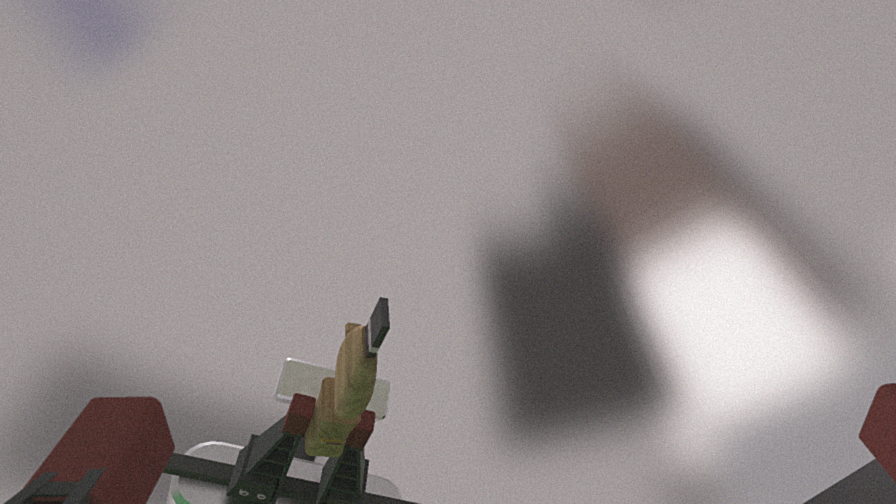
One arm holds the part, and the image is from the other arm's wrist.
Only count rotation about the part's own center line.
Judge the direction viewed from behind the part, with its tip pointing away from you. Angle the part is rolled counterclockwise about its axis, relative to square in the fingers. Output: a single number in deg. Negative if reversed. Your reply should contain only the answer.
-9
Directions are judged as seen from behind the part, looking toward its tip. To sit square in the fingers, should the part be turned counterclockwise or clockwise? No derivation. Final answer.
counterclockwise
